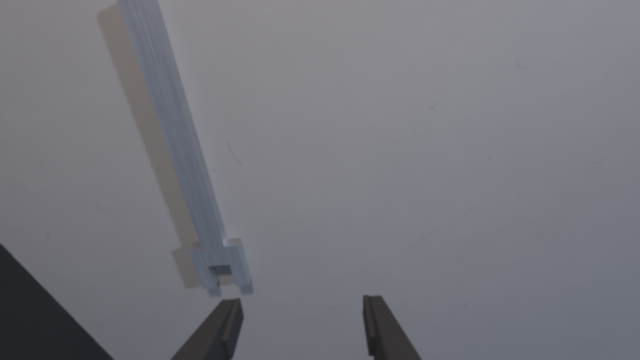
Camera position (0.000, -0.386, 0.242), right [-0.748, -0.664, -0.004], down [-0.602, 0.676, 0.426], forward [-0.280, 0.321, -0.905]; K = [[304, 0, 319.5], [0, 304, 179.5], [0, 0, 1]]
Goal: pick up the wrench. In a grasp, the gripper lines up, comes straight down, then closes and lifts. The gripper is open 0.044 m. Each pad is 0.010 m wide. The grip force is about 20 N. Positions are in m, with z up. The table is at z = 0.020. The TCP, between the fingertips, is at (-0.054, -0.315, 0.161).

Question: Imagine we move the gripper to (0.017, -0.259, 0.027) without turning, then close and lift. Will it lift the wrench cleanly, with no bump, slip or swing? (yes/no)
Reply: yes

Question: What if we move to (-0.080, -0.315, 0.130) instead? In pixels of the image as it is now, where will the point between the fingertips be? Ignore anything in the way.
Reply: (346, 280)

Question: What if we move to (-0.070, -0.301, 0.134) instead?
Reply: (313, 293)

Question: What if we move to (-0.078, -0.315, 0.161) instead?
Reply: (349, 335)

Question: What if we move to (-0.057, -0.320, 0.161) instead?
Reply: (317, 302)
